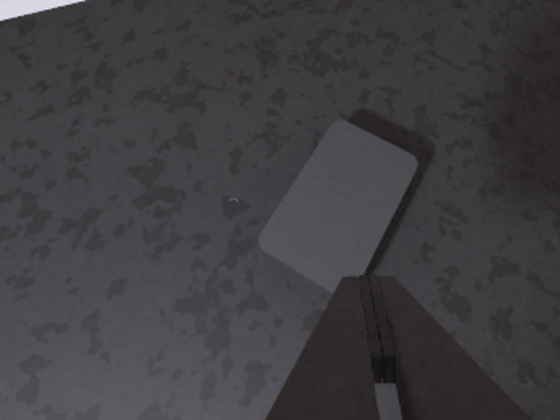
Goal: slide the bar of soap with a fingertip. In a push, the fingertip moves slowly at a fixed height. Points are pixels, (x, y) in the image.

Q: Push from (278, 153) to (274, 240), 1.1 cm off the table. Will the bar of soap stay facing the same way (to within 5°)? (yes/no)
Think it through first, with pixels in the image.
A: In the image, it goes mostly down.
The center of mass is at (341, 207).
The push's line passes left of the center of mass.
Pushing down, left of the center of mass, turns it counterclockwise.
Answer: no
